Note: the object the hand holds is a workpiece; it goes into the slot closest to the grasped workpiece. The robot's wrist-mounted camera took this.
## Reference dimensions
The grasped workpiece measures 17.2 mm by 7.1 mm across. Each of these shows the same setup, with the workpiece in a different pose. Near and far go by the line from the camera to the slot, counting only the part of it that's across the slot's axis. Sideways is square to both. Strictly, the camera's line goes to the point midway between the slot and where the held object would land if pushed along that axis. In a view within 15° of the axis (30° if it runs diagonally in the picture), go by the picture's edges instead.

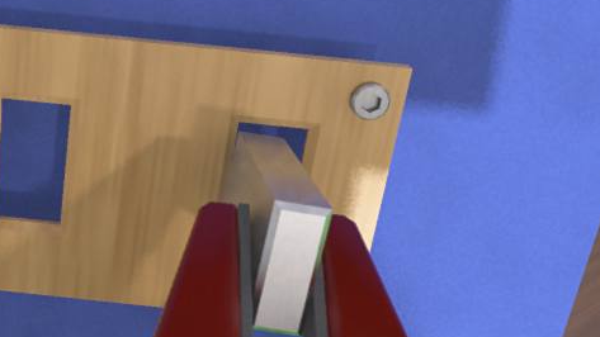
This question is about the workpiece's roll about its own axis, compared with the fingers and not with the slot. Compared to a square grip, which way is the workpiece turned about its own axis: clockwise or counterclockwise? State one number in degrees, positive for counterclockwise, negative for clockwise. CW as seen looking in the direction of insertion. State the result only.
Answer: -3
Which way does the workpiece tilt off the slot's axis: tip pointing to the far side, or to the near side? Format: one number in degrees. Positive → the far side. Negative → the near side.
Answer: 5
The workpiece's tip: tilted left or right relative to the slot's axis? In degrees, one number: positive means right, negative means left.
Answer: -3
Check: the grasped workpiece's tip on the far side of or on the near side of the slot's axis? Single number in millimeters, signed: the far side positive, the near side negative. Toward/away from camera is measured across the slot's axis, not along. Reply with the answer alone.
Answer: -2.0
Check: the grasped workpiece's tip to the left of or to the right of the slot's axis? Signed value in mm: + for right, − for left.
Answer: -1.9
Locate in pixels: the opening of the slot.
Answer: (263, 189)
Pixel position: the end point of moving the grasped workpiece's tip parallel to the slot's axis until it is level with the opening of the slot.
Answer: (248, 182)

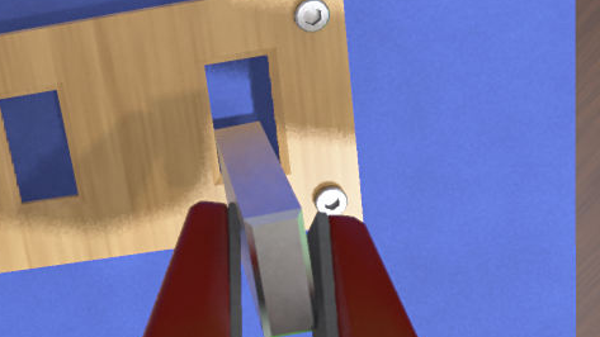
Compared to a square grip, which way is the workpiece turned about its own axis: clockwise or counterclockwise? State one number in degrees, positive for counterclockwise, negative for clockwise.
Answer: 18
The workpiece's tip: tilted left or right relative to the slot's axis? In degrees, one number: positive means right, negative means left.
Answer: -2
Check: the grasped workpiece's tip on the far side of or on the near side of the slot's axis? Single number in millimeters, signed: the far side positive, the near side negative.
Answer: 2.1
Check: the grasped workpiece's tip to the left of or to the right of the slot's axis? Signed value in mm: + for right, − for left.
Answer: -2.7
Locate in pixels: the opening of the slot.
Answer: (244, 118)
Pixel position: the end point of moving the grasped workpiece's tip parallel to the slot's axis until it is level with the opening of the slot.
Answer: (232, 133)

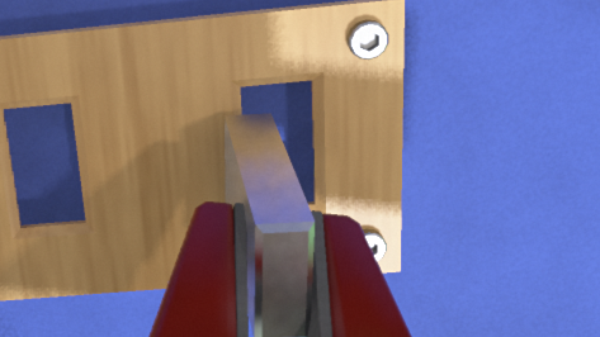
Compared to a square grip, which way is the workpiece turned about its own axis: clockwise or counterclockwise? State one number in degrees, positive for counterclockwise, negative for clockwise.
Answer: 9
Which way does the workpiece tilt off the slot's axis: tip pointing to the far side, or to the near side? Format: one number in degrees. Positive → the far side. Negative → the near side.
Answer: -4
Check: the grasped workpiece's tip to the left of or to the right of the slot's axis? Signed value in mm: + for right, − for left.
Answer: -5.5
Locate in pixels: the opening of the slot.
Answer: (279, 149)
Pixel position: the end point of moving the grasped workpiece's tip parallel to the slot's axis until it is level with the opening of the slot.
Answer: (246, 160)
